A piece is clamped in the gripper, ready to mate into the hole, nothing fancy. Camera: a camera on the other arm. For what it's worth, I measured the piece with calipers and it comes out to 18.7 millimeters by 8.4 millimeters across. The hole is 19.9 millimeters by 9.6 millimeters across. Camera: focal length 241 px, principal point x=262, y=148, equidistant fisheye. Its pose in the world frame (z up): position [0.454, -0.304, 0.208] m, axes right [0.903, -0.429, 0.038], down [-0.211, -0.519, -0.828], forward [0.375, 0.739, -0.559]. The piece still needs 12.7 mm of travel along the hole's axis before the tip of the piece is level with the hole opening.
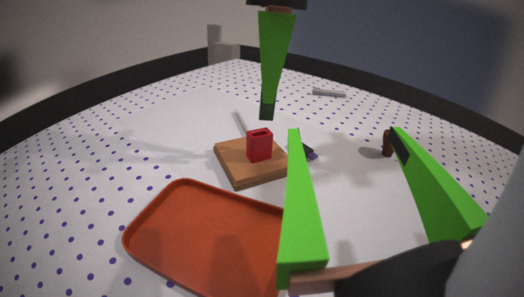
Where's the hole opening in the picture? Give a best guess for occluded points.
x=259, y=132

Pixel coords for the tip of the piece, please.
x=265, y=118

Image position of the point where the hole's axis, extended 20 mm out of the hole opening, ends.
x=260, y=118

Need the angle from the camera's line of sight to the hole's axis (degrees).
59.7

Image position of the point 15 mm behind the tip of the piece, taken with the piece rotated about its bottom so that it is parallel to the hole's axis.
x=266, y=108

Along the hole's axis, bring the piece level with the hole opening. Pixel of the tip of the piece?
x=265, y=127

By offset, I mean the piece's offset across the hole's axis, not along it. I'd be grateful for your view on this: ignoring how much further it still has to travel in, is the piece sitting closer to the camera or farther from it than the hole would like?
farther

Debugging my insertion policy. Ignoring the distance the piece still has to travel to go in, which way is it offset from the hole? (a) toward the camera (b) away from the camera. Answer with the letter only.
b

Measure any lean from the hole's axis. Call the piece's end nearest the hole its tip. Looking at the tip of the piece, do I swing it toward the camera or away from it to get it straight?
Toward

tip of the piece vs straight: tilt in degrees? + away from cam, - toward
+11.3°

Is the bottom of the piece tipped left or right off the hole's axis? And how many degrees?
2.4° left

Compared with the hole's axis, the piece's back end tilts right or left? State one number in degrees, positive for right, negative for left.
2.4

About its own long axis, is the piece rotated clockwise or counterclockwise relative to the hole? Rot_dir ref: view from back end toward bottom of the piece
clockwise

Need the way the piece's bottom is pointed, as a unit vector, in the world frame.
[0.05, 0.19, -0.98]

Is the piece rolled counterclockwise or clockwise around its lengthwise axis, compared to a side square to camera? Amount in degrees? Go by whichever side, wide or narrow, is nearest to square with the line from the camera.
Unclear from this view: probably between 6.0° clockwise and 26.0° counterclockwise. I'd look again from closer, or from another side.

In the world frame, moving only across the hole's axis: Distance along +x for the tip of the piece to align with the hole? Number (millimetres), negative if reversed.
-13.0

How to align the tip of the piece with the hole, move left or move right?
left

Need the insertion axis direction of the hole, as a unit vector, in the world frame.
[0.00, 0.00, -1.00]

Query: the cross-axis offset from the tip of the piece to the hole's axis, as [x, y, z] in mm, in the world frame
[-13.0, -10.1, 0.0]
